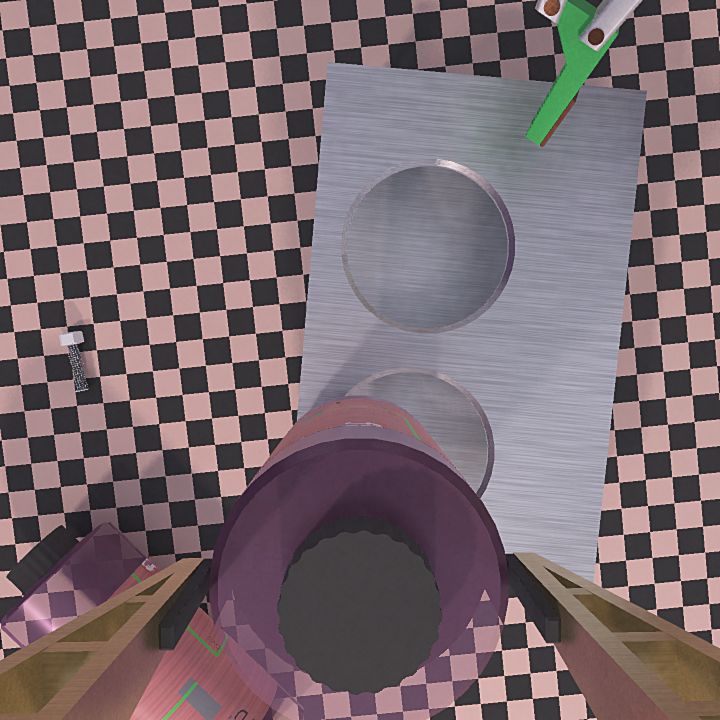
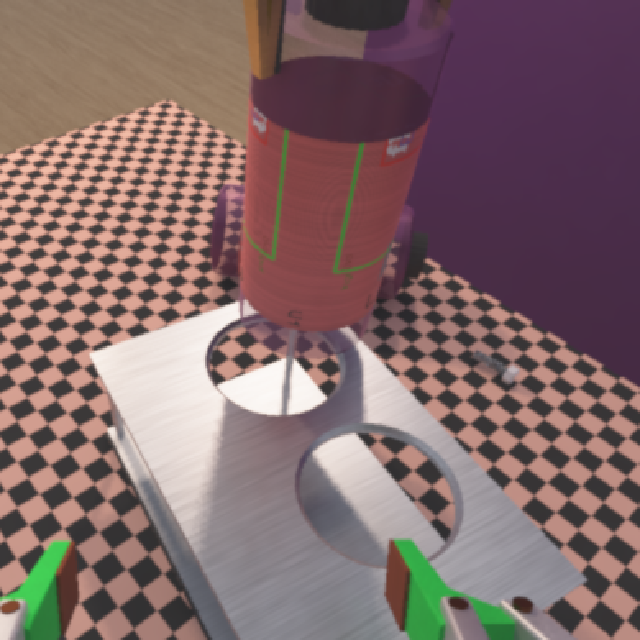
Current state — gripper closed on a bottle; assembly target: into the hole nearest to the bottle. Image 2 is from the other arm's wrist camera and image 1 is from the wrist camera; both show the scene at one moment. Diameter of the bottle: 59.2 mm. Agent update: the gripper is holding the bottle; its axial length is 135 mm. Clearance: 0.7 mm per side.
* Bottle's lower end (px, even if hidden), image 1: (357, 477)
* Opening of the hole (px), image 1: (408, 452)
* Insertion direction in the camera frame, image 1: [0.01, -0.06, 1.00]
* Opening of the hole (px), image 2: (275, 360)
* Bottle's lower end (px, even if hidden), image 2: (303, 313)
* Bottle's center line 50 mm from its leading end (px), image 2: (318, 220)
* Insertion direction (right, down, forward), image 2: [-0.02, 0.64, 0.77]
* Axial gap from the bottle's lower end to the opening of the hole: 14.8 mm
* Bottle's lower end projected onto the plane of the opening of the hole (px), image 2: (299, 336)
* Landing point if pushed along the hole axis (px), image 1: (357, 469)
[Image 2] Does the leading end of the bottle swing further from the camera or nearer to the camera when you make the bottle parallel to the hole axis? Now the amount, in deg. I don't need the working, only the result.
Nearer, 2°
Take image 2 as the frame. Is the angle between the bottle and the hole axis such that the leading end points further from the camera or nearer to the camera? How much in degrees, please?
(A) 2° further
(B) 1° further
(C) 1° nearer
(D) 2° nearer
A
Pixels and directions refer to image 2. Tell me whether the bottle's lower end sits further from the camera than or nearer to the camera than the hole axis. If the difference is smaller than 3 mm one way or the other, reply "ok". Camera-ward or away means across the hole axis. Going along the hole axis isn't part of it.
Further
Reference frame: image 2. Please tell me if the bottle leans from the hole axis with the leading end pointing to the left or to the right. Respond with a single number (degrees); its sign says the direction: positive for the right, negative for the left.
-1
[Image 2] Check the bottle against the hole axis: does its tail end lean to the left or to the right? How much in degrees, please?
Right, 1°
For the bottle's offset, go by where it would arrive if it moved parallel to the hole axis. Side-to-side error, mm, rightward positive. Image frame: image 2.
9.8 mm
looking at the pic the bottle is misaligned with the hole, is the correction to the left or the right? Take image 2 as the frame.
to the left
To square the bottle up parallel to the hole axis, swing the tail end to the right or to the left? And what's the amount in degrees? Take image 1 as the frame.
Left, 1°
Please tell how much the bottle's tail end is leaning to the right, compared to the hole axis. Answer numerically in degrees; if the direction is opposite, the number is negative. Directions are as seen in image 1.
1
